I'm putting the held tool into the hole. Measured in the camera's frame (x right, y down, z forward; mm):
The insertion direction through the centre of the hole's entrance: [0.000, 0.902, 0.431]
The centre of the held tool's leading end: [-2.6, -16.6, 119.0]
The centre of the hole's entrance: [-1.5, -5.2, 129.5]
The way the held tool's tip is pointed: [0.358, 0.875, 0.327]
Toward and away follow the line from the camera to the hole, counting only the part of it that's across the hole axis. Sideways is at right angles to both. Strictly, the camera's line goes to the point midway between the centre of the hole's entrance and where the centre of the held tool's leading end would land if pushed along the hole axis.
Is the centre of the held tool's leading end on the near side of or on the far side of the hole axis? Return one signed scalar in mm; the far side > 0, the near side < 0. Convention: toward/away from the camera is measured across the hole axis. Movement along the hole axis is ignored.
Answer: -4.5
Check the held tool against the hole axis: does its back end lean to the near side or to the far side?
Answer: Far side
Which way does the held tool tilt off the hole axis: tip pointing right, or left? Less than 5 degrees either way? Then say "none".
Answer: Right
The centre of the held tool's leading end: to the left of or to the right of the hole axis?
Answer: Left
